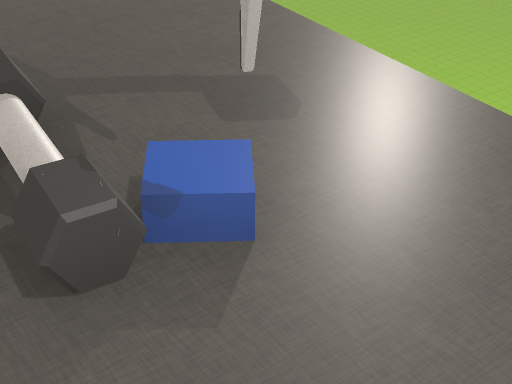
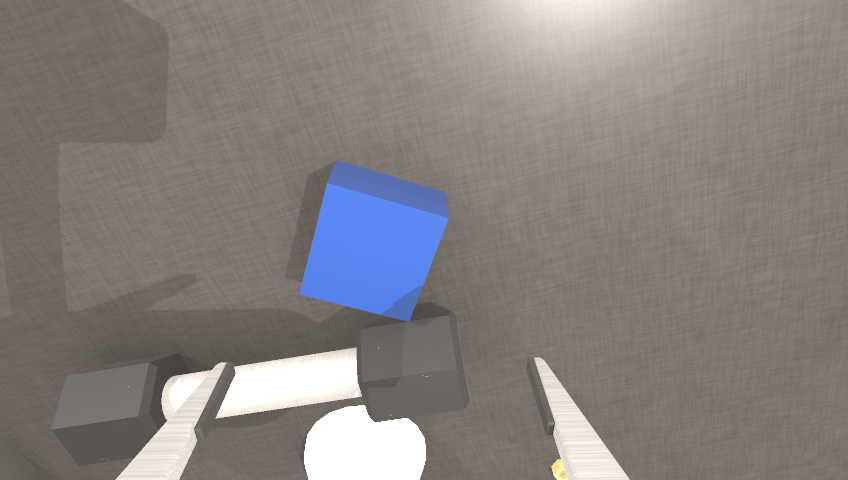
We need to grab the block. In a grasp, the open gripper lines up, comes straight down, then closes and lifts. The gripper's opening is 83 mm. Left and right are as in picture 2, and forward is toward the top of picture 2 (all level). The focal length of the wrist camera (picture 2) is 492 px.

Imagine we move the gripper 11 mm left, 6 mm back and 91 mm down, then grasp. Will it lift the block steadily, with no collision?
Yes.

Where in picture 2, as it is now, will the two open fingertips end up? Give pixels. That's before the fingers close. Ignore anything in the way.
[278, 240] and [460, 238]

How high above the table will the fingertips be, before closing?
12 mm

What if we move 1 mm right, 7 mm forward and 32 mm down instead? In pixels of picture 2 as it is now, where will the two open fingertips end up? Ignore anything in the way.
[264, 286] and [510, 282]

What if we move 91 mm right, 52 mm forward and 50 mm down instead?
[533, 136] and [781, 134]

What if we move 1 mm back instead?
[236, 370] and [527, 365]

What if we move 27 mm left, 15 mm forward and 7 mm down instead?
[136, 310] and [431, 306]
